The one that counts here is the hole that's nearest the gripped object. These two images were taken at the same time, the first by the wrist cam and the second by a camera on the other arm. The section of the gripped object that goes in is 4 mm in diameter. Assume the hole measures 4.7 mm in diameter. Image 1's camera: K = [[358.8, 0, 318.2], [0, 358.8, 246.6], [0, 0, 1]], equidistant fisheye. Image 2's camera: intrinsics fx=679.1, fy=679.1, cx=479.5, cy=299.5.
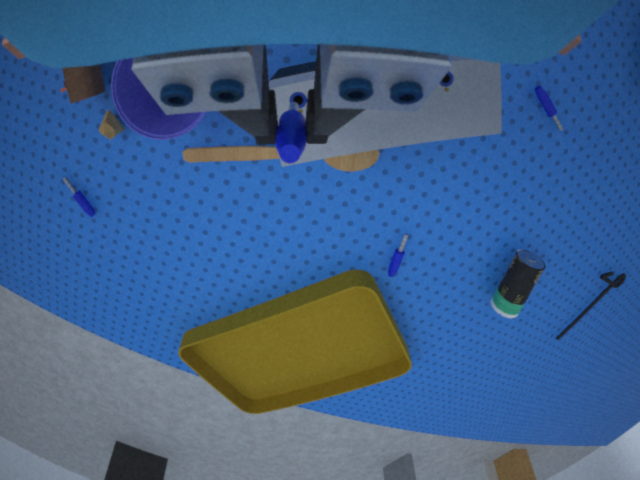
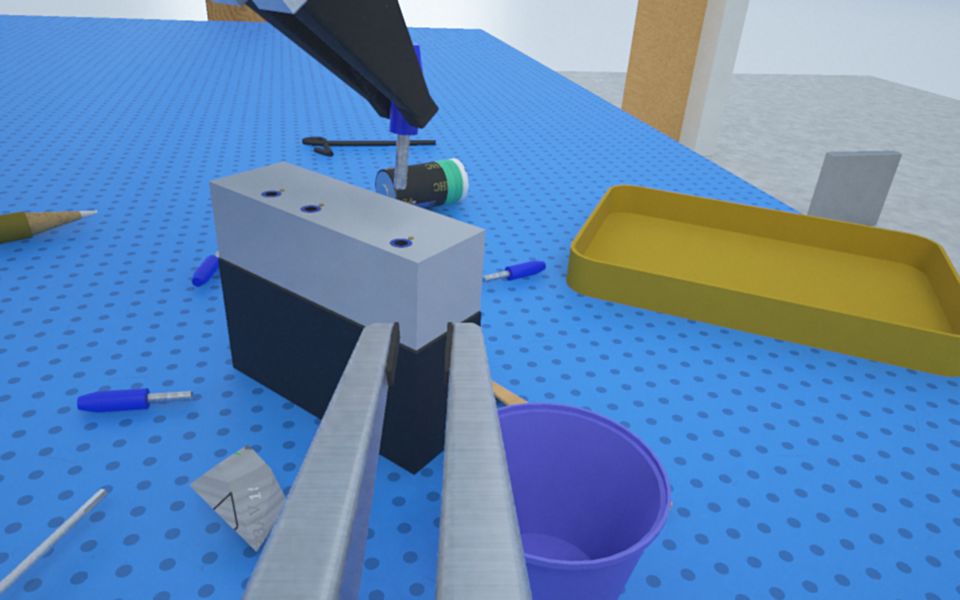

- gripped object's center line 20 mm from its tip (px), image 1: (292,123)
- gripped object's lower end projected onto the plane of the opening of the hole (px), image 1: (295,97)
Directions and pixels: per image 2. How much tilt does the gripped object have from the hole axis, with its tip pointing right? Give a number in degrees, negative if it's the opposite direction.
-4
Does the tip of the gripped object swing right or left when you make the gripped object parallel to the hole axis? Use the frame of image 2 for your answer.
right
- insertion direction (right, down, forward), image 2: [-0.06, 0.87, 0.48]
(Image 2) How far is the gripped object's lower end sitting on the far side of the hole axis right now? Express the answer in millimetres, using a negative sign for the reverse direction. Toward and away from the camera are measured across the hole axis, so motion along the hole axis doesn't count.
-2
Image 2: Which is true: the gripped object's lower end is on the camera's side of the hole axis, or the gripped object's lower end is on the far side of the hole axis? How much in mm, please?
camera's side, 2 mm
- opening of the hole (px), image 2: (401,243)
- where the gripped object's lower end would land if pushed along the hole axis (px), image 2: (399,245)
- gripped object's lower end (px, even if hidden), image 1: (293,106)
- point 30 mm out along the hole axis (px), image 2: (401,157)
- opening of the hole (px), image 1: (298,100)
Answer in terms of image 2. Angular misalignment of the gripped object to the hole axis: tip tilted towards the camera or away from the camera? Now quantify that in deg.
towards, 4 deg
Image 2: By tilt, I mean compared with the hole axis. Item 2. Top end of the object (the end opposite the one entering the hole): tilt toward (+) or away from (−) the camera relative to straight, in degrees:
-4°
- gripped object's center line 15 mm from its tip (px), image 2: (403,142)
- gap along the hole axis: 20 mm
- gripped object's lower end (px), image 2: (399,188)
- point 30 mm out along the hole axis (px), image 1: (295,115)
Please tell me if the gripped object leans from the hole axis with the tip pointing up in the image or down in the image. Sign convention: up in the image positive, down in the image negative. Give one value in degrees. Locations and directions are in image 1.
+6
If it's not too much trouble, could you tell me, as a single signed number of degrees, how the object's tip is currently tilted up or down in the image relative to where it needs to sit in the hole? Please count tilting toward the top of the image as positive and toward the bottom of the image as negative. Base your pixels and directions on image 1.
+6°
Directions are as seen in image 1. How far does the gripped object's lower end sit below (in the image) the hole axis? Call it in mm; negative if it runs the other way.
-1
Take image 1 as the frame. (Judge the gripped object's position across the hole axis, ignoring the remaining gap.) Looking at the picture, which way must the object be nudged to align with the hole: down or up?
Down
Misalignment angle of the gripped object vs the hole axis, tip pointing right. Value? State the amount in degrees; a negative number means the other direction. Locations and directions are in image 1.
-1
